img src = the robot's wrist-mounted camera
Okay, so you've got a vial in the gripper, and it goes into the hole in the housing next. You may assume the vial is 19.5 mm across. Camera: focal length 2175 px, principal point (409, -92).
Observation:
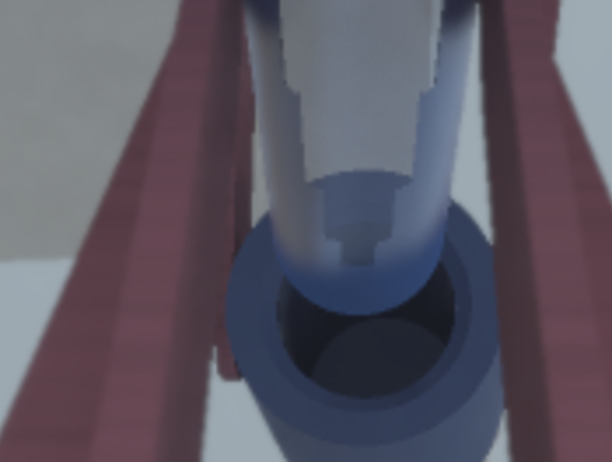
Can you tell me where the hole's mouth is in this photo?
(364, 304)

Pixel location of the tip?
(358, 232)

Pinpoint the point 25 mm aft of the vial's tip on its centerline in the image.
(359, 167)

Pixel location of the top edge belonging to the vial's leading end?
(359, 158)

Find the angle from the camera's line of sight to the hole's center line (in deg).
14

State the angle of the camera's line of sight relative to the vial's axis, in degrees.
15

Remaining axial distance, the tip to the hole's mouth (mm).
Can't tell exactly when looking along the axis: about 12 to 40 mm. A look from the side would help.

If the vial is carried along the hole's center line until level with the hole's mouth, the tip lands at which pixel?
(366, 272)

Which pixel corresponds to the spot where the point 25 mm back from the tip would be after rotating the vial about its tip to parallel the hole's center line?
(344, 166)

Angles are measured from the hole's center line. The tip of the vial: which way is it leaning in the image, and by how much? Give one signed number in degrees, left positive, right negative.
4°

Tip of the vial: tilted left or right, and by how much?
Left by 4°

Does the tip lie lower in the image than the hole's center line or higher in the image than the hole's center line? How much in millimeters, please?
3.9 mm higher

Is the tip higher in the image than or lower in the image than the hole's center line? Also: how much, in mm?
3.9 mm higher
